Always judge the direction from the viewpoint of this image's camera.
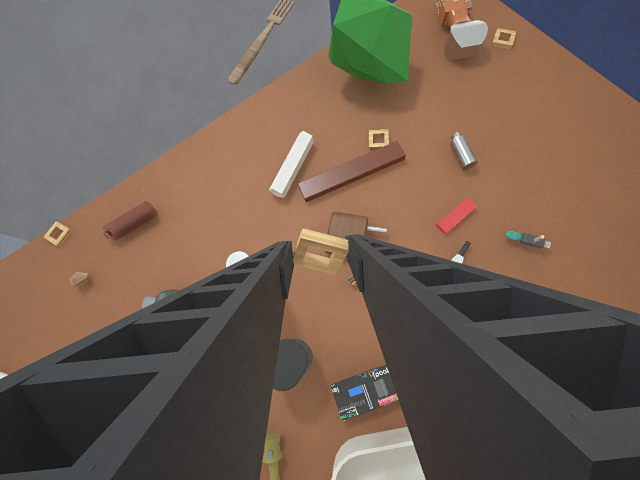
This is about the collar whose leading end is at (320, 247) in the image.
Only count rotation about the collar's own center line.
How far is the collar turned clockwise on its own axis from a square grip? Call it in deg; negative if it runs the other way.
18
